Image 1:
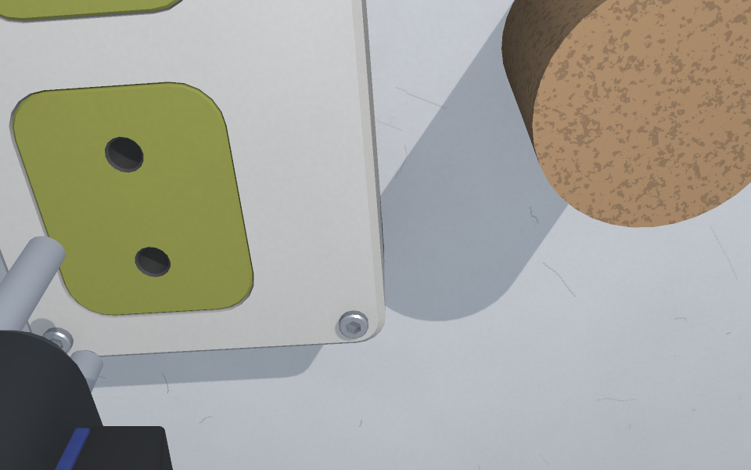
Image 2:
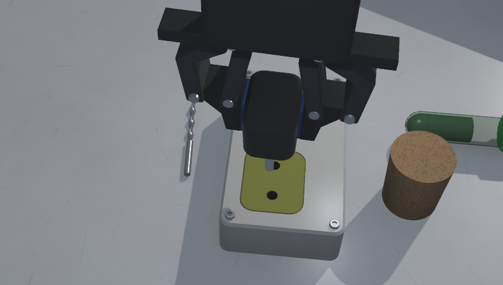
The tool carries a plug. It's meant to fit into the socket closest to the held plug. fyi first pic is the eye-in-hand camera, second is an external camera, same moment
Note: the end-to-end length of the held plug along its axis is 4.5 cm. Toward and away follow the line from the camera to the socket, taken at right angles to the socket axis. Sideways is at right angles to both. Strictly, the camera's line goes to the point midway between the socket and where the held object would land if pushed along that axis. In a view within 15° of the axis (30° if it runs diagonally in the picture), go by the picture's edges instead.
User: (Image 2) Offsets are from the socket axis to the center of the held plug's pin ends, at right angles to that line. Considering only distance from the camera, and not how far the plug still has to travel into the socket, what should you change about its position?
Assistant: Move it farther from the camera
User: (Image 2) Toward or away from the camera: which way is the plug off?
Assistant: Toward the camera
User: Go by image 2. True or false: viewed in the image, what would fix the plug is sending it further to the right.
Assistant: True
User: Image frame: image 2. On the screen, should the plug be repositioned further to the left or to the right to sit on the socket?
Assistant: It should be repositioned further to the right.
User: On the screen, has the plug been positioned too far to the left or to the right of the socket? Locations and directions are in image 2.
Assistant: It has been positioned too far to the left.
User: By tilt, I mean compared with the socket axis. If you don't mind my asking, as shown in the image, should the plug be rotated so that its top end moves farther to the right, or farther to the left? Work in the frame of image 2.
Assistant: Its top end should move 2° farther to the right.
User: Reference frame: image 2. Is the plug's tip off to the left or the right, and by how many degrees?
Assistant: The right, 2°
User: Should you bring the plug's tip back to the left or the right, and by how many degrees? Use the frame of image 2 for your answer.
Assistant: The left, 2°
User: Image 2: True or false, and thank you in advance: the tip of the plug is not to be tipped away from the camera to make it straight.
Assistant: True
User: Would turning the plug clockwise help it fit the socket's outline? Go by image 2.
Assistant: No.
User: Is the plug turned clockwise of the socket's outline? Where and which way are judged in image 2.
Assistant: Yes.
